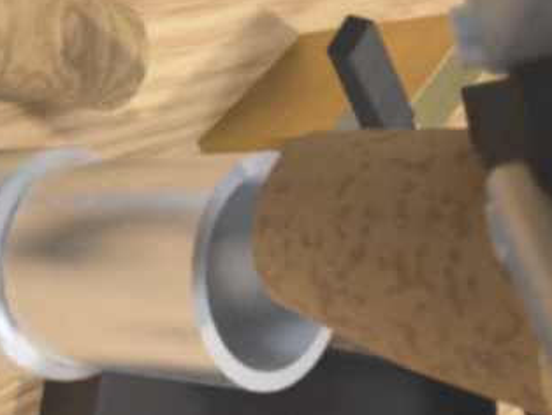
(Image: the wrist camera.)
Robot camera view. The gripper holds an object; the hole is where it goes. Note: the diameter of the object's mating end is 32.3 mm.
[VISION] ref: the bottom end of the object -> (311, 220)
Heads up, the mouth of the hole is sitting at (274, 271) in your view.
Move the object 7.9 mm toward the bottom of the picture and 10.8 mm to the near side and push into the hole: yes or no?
No. That move goes the wrong way. Tilt the object's tail end 10 degrees toward the top of the picture, pivoting on its leading end. Shift the object 7.9 mm toward the bottom of the picture and 10.8 mm to the far side. Then slide it straight in.
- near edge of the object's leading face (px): (254, 217)
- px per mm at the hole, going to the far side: 3.9
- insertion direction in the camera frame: [-0.81, -0.02, 0.59]
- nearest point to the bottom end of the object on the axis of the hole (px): (352, 274)
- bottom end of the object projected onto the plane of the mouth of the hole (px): (231, 220)
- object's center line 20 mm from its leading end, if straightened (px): (432, 220)
